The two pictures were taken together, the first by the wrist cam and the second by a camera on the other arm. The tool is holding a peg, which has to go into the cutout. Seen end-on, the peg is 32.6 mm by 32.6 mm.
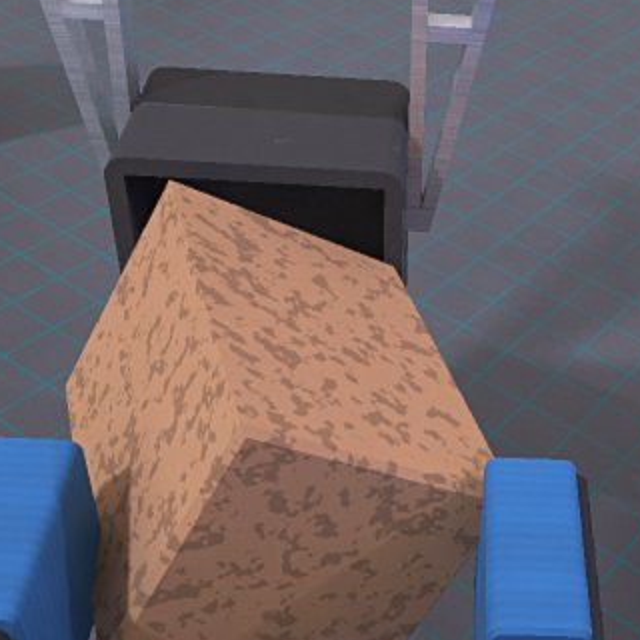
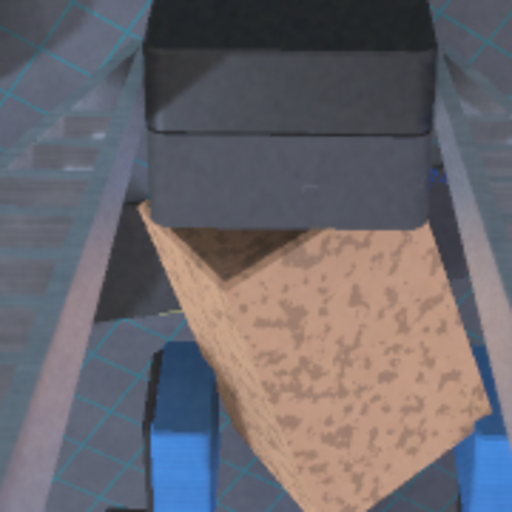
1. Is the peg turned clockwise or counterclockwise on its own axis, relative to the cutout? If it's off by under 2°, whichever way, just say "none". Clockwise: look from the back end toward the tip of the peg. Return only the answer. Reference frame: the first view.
clockwise

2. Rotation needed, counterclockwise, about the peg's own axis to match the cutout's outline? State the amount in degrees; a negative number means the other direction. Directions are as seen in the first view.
+30

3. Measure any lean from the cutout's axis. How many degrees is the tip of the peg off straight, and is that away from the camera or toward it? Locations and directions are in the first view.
7°, away from the camera

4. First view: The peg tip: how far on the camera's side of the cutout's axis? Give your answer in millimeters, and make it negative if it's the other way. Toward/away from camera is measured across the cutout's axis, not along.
-1

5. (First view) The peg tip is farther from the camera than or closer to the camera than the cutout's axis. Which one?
farther

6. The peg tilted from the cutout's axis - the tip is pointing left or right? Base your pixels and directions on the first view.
left

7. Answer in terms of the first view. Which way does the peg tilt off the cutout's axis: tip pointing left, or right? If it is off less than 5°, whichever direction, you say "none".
left

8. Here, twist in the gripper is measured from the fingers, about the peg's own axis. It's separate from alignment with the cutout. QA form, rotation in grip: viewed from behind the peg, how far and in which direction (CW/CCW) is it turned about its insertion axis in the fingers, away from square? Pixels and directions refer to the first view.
30° CW

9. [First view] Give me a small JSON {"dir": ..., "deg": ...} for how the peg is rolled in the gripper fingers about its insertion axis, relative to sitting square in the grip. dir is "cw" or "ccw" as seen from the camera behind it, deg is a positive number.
{"dir": "cw", "deg": 30}
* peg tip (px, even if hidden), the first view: (231, 321)
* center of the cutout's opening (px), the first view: (262, 288)
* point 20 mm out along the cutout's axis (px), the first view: (241, 379)
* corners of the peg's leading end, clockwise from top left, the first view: (172, 185), (384, 266), (281, 433), (73, 378)
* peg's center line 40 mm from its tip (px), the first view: (295, 523)
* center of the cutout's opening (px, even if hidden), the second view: (289, 151)
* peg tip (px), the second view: (267, 187)
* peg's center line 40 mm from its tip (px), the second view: (344, 386)
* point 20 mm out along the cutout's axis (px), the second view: (287, 259)
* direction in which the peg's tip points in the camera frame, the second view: [-0.31, -0.88, -0.35]
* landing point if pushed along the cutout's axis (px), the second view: (267, 148)
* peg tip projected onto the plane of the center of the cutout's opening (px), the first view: (239, 291)

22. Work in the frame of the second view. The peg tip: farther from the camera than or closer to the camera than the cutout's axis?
farther

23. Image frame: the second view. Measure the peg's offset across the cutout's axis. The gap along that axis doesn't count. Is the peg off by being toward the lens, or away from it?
Away from the lens, 1 mm.
